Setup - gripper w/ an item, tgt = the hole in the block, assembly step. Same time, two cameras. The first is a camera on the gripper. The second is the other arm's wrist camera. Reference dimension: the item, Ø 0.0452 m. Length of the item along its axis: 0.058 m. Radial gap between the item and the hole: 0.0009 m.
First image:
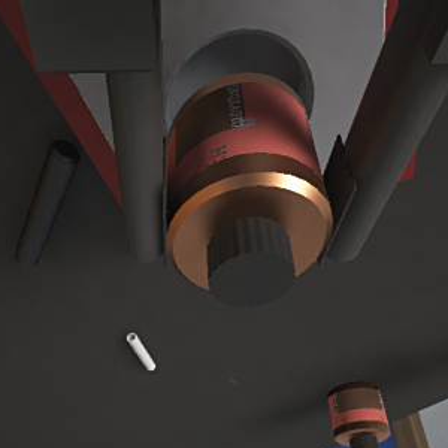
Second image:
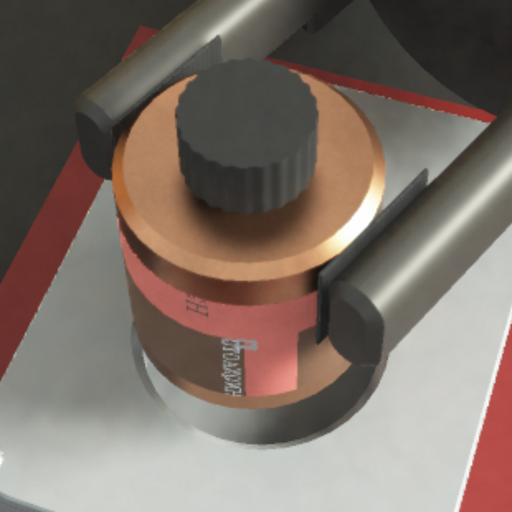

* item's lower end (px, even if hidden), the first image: (235, 143)
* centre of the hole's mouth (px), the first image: (234, 117)
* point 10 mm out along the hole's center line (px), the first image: (236, 135)
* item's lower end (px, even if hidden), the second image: (251, 307)
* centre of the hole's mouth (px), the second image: (260, 331)
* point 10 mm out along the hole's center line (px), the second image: (259, 304)
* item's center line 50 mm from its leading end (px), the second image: (247, 143)
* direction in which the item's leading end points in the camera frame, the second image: [0.04, 0.61, 0.79]
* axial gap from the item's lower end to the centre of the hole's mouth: 10.9 mm
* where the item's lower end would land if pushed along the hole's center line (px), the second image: (252, 337)
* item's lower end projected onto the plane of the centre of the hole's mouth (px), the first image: (233, 123)
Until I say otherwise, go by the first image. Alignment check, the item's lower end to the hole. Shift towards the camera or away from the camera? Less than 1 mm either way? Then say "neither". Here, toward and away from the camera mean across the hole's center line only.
towards
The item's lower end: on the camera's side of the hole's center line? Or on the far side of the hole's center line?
far side
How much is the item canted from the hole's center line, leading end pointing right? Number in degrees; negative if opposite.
0
